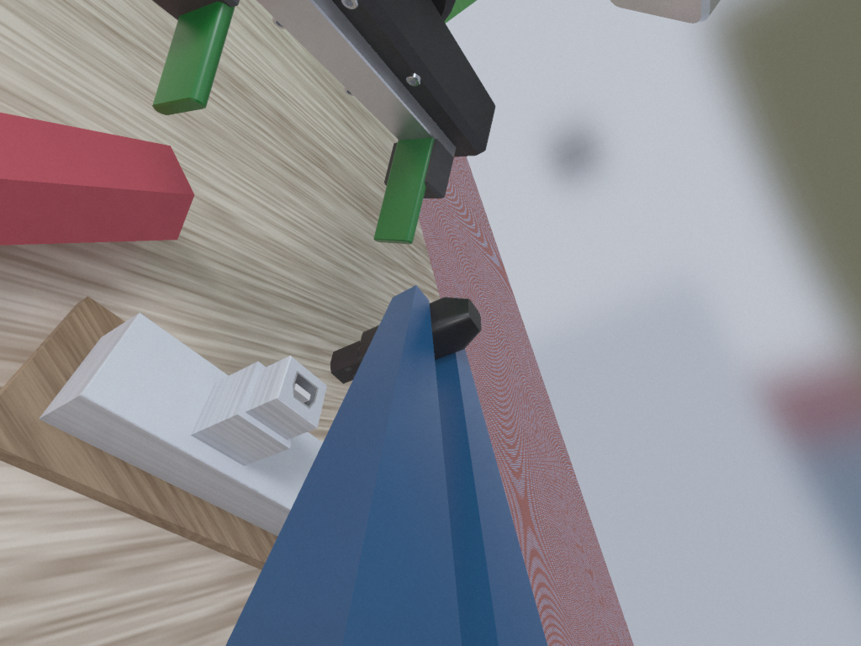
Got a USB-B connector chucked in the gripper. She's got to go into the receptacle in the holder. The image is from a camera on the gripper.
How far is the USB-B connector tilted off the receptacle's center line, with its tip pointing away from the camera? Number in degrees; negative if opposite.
1

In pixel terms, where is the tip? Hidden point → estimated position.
(338, 369)

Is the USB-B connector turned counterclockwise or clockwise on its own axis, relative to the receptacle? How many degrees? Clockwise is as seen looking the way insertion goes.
0°

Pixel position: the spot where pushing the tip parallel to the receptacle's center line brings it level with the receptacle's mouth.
(306, 383)

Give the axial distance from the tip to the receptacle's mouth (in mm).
13.0 mm

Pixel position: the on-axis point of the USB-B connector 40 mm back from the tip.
(457, 321)

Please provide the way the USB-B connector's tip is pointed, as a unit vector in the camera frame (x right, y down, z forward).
[-0.85, 0.35, 0.39]

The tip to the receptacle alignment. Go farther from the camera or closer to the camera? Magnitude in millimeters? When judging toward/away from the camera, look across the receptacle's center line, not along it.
closer, 2.0 mm

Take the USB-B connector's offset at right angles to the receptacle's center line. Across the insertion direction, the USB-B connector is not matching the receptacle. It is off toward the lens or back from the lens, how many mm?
Back from the lens, 2.0 mm.

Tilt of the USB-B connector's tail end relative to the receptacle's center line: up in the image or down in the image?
down

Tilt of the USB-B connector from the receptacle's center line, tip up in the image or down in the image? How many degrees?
up, 2°

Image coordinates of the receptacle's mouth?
(304, 391)

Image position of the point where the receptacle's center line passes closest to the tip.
(337, 376)

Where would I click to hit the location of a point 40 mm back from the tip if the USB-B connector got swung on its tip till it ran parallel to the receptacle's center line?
(456, 316)
